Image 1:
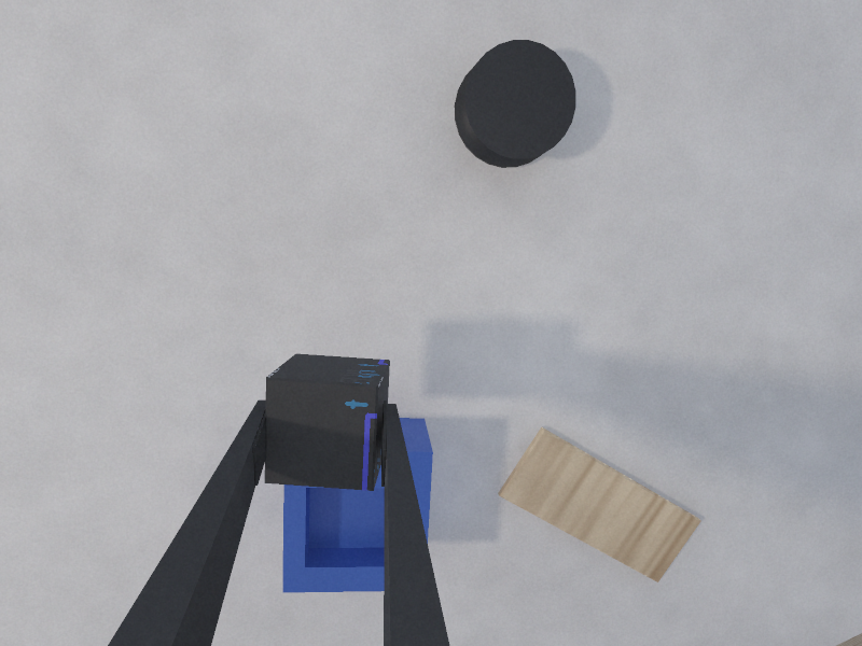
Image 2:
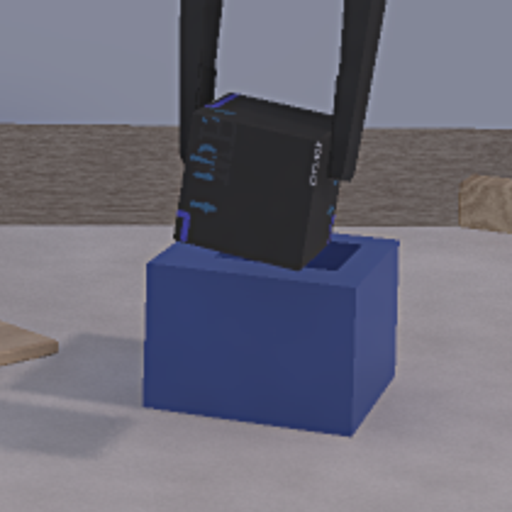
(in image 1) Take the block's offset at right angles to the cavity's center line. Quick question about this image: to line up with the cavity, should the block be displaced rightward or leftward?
It should be displaced rightward.
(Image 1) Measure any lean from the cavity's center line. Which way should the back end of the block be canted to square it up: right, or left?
It should be canted right.
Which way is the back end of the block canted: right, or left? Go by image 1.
It's canted left.
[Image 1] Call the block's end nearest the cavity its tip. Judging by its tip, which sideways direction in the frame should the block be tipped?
Left
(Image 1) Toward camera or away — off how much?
43.3 mm toward the camera.
